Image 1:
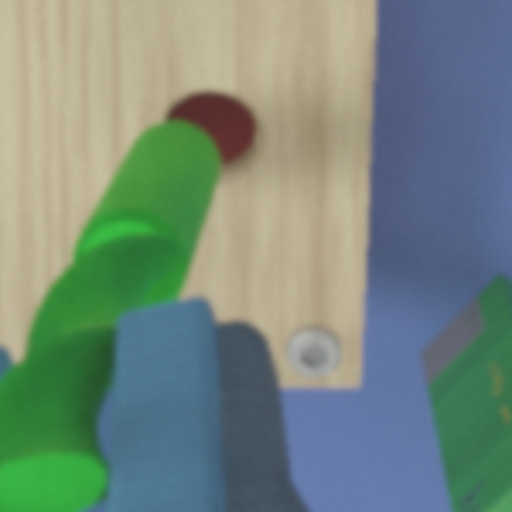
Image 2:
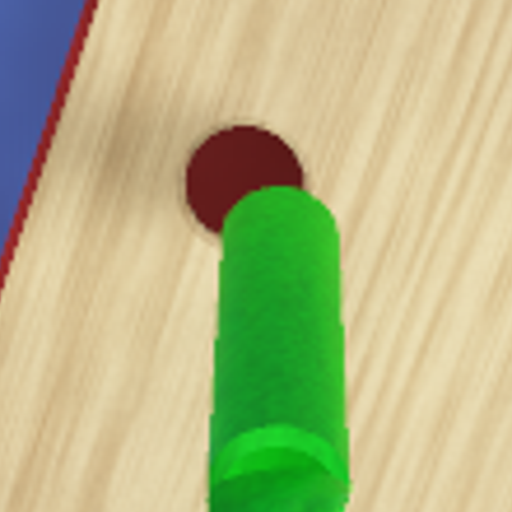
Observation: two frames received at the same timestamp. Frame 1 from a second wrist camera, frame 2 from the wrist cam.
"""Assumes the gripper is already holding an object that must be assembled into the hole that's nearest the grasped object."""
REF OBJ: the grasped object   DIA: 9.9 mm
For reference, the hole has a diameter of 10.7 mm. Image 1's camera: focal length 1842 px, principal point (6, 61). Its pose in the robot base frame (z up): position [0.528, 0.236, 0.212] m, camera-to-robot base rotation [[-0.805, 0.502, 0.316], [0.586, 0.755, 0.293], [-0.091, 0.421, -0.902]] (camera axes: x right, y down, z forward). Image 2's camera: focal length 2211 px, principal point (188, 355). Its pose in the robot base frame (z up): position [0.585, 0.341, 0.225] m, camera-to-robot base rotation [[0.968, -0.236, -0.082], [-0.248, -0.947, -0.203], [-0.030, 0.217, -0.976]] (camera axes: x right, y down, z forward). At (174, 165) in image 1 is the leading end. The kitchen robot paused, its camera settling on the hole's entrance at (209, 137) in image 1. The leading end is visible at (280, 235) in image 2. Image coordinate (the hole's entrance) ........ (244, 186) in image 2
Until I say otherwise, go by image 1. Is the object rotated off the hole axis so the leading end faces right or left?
right
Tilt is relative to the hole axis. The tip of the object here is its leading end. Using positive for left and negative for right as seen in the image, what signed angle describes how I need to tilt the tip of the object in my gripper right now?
5°
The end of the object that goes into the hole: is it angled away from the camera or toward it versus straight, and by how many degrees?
Away from the camera, 16°
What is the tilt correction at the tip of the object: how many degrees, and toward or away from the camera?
16° toward the camera
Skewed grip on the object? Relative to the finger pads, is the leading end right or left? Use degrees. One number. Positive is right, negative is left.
3
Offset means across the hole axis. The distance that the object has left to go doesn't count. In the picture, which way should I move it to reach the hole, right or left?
right
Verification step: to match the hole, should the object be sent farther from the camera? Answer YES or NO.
YES
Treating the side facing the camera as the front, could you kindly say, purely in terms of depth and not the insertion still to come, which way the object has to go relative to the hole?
Toward the back
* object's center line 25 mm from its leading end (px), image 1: (148, 223)
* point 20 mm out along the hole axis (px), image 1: (211, 230)
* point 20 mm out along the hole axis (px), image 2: (243, 223)
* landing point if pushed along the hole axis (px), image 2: (279, 217)
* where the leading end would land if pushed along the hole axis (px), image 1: (174, 124)
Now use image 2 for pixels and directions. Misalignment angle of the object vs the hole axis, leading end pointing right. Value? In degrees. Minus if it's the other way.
1
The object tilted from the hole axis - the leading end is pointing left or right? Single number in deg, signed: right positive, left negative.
1
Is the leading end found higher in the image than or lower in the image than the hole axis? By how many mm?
3 mm lower
